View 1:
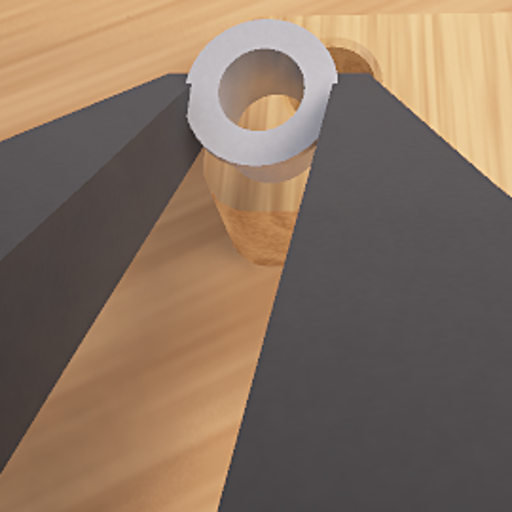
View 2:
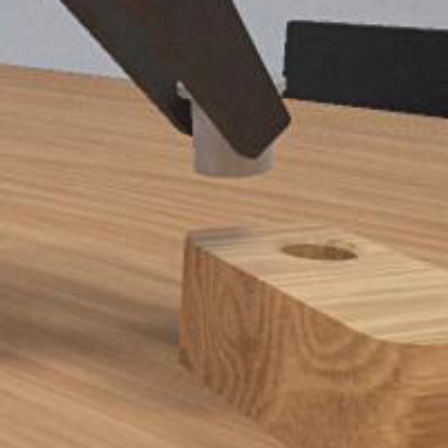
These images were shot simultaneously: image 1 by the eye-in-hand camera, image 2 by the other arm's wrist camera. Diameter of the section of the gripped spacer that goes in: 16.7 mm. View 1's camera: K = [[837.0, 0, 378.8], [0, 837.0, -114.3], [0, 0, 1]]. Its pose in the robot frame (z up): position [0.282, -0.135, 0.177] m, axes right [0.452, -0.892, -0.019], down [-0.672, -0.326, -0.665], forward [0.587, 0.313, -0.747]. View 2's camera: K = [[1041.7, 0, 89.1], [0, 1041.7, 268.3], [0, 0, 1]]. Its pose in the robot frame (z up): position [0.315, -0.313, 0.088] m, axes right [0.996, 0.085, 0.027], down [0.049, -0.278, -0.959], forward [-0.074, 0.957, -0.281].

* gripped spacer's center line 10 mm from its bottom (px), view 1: x=268, y=109
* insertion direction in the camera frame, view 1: [0.02, 0.67, 0.75]
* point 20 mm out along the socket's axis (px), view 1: x=323, y=26
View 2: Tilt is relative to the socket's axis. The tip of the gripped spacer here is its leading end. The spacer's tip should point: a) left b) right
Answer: a
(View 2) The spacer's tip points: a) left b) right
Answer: b
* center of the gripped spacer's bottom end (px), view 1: x=274, y=131
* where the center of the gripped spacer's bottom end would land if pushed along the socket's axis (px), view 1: x=285, y=174
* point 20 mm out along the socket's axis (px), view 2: x=326, y=158
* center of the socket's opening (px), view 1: x=330, y=81
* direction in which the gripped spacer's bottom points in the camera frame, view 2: [0.07, 0.94, 0.34]
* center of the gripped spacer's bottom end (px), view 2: x=232, y=168
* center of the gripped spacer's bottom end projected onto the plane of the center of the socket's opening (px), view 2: x=227, y=245
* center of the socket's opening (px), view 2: x=318, y=248
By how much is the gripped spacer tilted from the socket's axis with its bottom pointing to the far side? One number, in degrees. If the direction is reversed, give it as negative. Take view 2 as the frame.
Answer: 4
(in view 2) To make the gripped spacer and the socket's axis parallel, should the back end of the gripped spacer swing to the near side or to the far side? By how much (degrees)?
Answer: 4 degrees to the far side
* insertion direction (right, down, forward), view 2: [-0.03, 0.96, 0.28]
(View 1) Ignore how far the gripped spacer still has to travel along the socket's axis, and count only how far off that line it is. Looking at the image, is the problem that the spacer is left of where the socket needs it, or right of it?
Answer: It's left of it.
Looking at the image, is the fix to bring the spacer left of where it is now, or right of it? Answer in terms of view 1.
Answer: The fix is to bring it right.
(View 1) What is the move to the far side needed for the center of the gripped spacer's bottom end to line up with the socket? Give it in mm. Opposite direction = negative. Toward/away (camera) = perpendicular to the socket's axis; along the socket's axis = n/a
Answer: 16.4
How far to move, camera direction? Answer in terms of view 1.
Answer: 16.4 mm away from the camera.
